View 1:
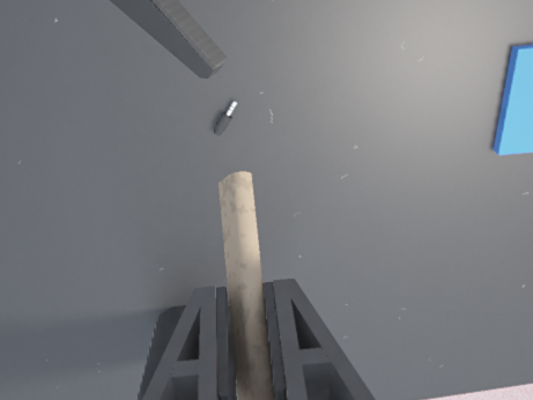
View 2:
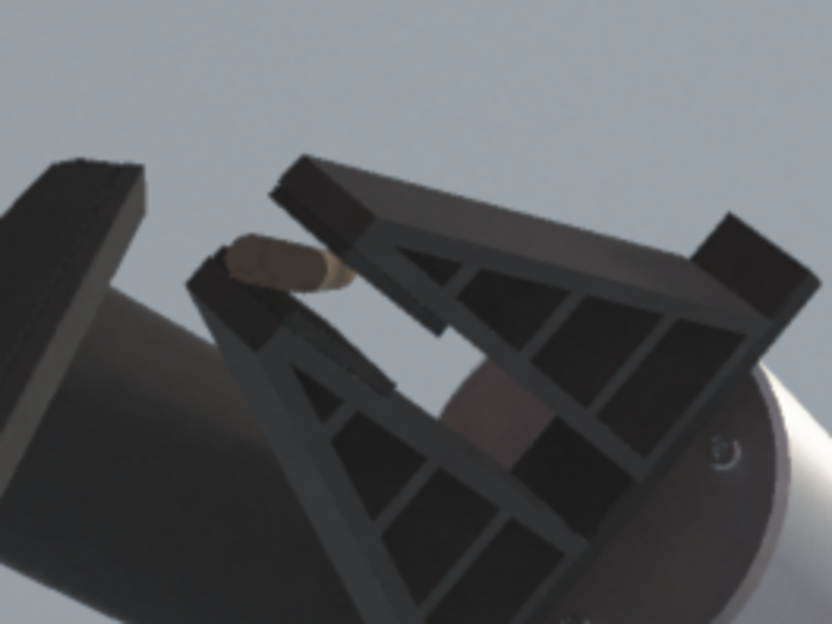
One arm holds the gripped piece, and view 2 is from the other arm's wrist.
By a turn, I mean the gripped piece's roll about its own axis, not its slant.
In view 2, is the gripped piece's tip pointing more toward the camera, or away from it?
toward

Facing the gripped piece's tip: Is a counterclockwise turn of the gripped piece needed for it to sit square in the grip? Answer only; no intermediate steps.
no

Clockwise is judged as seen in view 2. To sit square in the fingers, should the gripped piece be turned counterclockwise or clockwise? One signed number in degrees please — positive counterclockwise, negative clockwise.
-28

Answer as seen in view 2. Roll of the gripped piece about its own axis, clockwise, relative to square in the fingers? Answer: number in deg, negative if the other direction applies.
-28
